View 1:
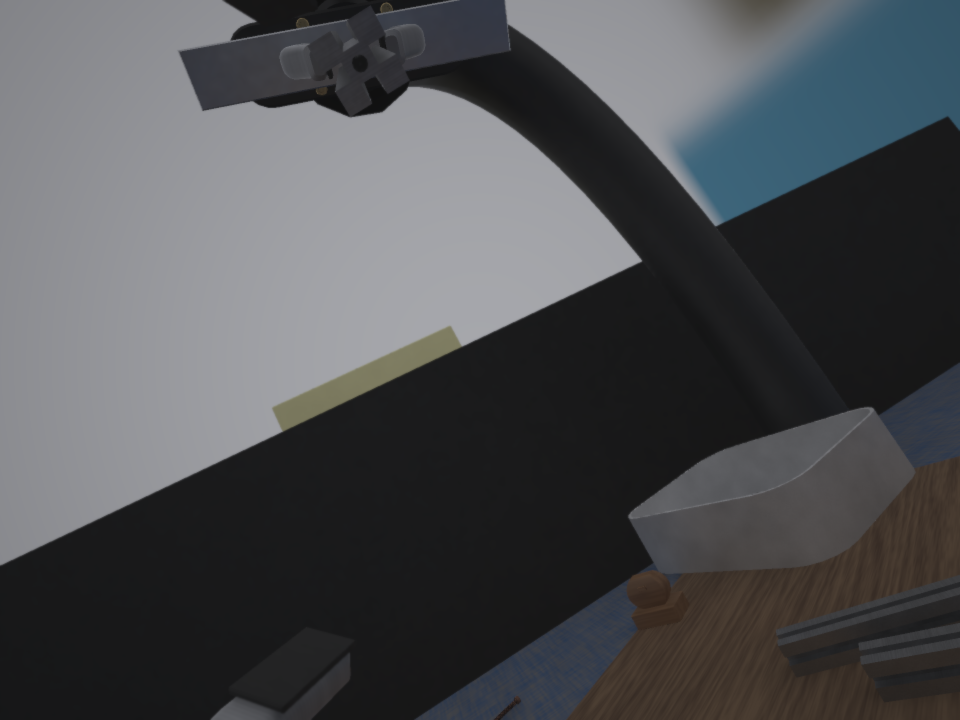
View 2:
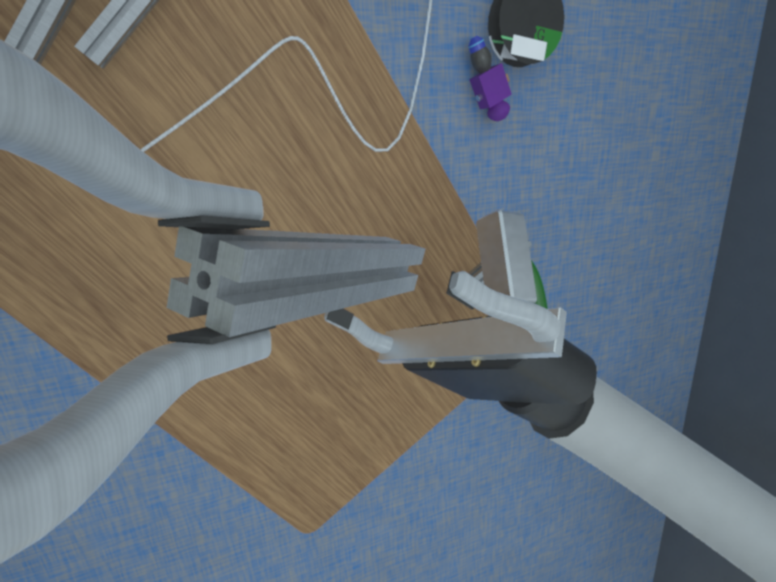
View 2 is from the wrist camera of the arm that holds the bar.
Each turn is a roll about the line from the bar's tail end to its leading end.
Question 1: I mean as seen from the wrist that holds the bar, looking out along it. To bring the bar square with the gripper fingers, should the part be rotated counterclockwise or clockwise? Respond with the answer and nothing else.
counterclockwise
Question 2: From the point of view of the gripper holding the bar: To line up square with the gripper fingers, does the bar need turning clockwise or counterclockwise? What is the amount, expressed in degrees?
counterclockwise, 18°
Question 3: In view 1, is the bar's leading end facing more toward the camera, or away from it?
toward
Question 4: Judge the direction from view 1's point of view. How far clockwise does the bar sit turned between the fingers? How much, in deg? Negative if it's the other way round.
-18
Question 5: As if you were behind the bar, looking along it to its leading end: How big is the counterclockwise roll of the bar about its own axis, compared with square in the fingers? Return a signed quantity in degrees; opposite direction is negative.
-18
